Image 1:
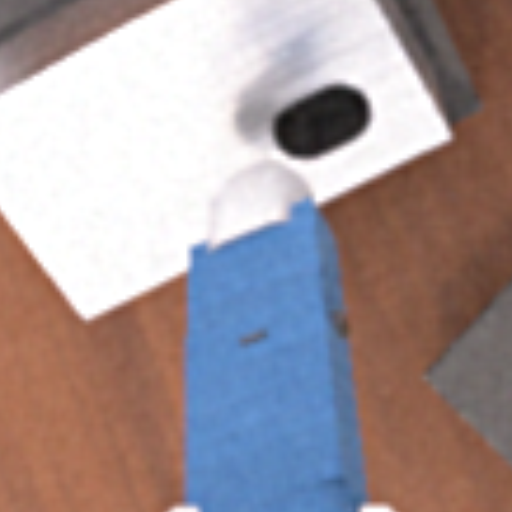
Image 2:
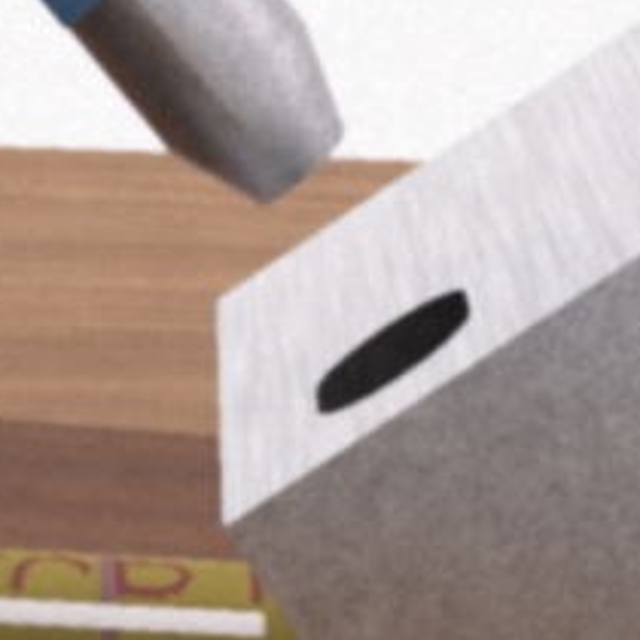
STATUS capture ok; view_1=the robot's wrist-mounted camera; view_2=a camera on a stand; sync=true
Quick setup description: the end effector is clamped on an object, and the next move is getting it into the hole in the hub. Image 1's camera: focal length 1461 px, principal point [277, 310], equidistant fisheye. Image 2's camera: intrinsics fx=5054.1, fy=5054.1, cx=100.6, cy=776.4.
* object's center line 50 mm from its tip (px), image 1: [274, 464]
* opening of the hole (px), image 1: [322, 122]
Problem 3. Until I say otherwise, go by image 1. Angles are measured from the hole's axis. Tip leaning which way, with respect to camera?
Toward the camera.
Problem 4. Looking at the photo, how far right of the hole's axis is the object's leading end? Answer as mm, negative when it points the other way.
-8.6
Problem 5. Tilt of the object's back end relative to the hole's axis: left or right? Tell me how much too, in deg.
right, 1°
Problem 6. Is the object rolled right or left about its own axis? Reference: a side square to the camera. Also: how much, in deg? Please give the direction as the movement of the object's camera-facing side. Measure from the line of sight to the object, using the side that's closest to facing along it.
left, 22°
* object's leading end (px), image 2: [304, 166]
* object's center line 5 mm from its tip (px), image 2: [240, 89]
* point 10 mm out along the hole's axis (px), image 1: [326, 157]
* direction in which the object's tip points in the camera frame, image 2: [0.64, 0.75, 0.17]
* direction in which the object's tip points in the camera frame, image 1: [-0.04, -0.62, 0.78]
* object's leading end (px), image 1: [257, 180]
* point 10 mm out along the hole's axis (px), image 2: [278, 182]
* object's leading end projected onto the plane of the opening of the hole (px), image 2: [398, 306]
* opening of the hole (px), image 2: [392, 351]
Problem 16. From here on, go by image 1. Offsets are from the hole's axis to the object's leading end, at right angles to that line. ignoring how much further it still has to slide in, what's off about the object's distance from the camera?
it's too far
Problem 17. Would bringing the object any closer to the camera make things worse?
No
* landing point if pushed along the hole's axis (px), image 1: [257, 149]
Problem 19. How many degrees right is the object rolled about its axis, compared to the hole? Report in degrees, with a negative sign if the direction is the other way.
4
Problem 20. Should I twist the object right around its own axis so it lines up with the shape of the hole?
no
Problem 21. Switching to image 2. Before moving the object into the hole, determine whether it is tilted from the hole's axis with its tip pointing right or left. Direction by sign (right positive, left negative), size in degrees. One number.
6
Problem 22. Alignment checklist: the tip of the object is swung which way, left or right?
right
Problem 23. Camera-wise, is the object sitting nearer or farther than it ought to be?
farther
